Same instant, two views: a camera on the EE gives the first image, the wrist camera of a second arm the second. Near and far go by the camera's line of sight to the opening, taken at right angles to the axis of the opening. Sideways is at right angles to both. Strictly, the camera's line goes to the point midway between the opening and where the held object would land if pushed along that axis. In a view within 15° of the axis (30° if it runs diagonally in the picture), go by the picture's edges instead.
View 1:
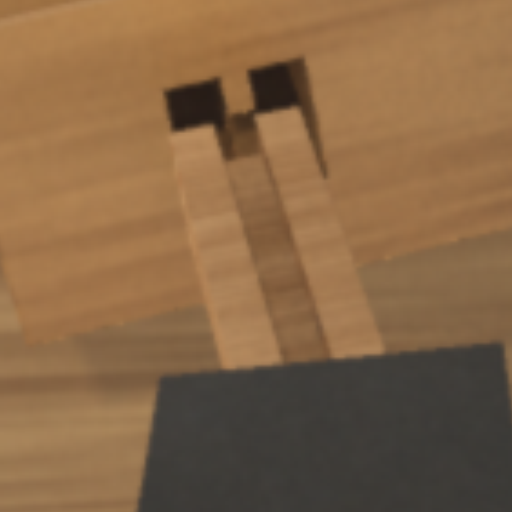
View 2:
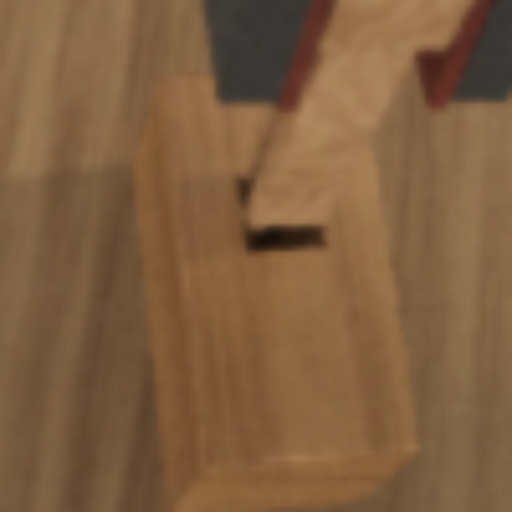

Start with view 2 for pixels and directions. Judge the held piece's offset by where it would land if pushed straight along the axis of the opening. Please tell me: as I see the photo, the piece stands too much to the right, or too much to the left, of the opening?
Too much to the left
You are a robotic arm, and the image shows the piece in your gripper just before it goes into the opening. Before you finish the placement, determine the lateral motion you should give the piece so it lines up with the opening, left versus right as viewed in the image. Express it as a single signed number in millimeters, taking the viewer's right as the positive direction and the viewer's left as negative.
+1.1 mm
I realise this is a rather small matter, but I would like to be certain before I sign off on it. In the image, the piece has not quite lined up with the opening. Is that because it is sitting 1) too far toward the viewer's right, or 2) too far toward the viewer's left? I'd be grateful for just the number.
2
